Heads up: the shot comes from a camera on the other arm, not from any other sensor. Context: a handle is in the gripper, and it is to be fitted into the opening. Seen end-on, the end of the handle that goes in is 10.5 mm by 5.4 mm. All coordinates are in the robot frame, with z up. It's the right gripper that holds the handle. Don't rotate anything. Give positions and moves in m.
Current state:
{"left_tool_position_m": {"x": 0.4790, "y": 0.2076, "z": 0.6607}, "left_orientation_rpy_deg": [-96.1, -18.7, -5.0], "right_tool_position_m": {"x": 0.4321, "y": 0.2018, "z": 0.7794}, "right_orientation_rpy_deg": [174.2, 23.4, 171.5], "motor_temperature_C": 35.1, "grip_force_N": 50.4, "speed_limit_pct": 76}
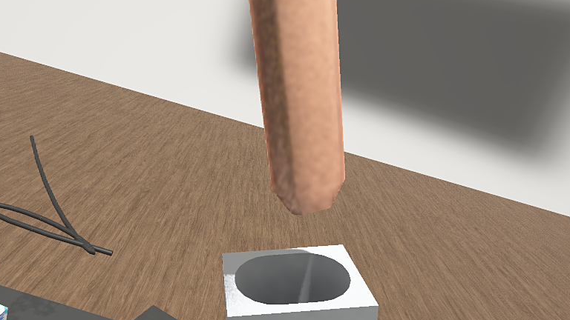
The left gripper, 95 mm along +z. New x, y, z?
{"x": 0.4790, "y": 0.2076, "z": 0.7557}
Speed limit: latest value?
76%
